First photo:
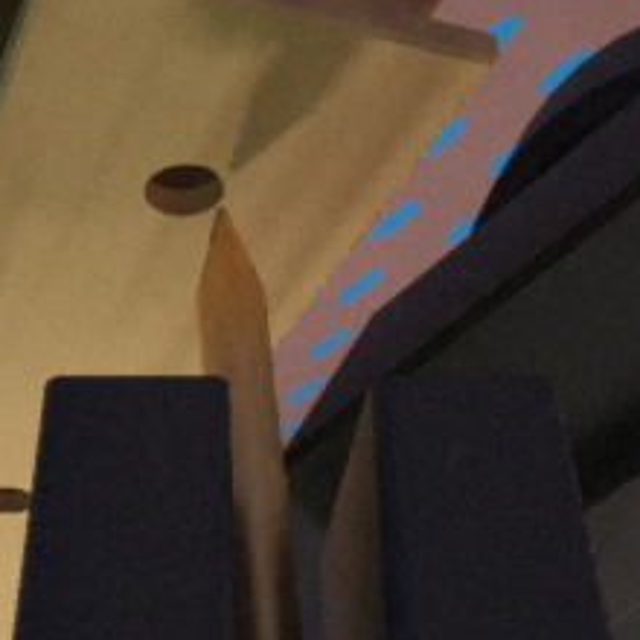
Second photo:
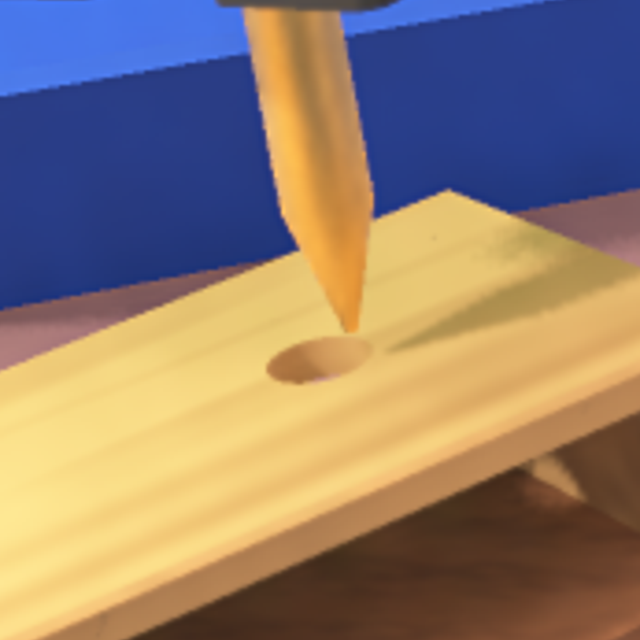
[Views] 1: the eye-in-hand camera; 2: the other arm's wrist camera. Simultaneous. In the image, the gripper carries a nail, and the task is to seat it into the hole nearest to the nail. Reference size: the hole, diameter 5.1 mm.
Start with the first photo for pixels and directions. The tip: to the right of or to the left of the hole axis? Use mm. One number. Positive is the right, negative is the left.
2.3

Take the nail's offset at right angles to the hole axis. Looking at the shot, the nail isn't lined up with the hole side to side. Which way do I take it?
Left

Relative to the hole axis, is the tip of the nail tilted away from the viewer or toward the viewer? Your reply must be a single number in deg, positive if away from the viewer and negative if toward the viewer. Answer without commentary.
0
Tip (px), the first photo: (221,210)
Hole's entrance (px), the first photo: (184,190)
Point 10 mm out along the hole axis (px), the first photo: (189,325)
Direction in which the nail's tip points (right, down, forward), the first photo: [-0.06, -0.92, 0.38]
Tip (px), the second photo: (351,330)
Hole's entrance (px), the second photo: (319,359)
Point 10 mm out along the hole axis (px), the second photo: (275,165)
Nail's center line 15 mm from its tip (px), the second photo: (294,31)
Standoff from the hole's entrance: 1.7 mm
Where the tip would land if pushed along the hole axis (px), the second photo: (358,363)
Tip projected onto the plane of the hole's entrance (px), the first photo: (220,187)
